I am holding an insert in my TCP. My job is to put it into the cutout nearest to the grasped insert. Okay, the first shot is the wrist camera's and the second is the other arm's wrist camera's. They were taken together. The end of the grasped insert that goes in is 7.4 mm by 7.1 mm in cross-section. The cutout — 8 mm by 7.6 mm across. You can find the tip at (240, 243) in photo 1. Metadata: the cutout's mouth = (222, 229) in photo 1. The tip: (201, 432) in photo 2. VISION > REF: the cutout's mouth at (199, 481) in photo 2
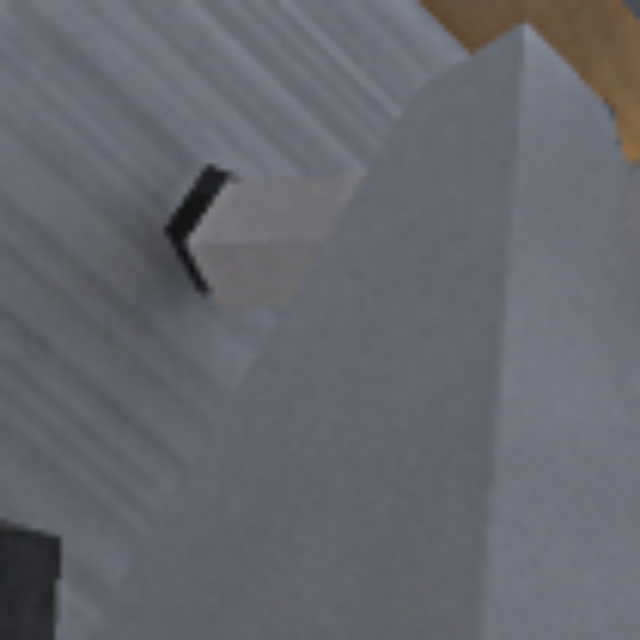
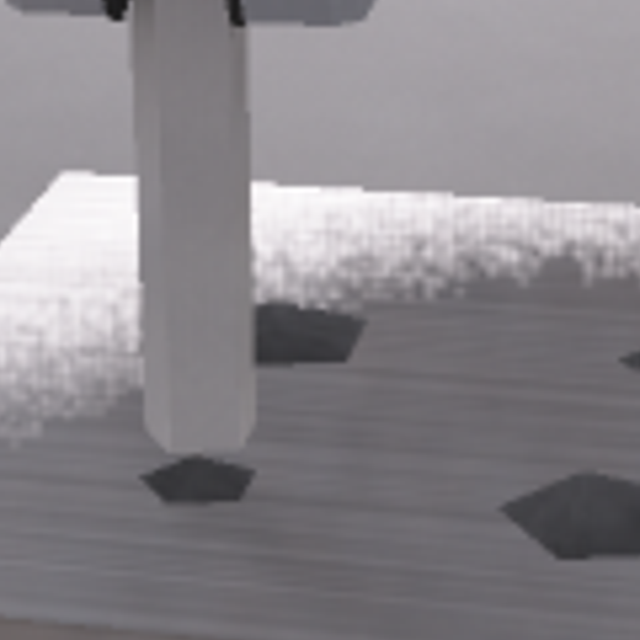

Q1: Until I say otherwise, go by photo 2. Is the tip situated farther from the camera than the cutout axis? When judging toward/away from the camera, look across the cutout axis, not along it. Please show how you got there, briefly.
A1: Photo 2: tip at (201, 432), cutout at (199, 481)
Photo 1: tip at (240, 243), cutout at (222, 229)
Let g be the gap along the axis, d the offset away from photo 2's camera, and s the offset to the right in photo 2
s ≈ 0.2 mm
In photo 2 it looks 3.3 mm out along the axis: 0.9 g + 0.43 d = 3.3
In photo 1 it looks 0.9 mm across the axis (down is positive): 0.92 d - 0.4 s = 0.9
Solving: g = 3.2 mm, d = 1.1 mm
So: yes
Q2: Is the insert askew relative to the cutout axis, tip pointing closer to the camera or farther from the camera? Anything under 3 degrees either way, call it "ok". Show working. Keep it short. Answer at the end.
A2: Tip at (201, 432)
20 mm back along its center line: (193, 147)
If it were straight, that would be at (195, 147)
The difference has a component of 0.4 px farther from the camera
At about 4.98 px/mm, that's 0.4 / 4.98 = 0.1 mm
Its back end leans asin(0.1 / 20) = 0° that way
So: ok
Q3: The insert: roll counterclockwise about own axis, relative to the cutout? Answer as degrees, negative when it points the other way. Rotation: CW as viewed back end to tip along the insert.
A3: 0
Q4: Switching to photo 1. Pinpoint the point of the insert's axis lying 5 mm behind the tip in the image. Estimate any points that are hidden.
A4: (285, 243)
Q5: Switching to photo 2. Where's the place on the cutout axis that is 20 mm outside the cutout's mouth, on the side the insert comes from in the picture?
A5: (193, 199)
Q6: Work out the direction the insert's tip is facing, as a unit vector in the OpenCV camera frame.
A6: [0.04, 0.91, 0.40]
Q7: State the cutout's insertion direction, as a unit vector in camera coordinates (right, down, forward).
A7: [0.03, 0.91, 0.41]
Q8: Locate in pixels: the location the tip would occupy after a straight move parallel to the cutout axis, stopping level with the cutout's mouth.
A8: (202, 474)
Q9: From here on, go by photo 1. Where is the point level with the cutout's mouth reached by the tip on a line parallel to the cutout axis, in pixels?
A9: (213, 244)
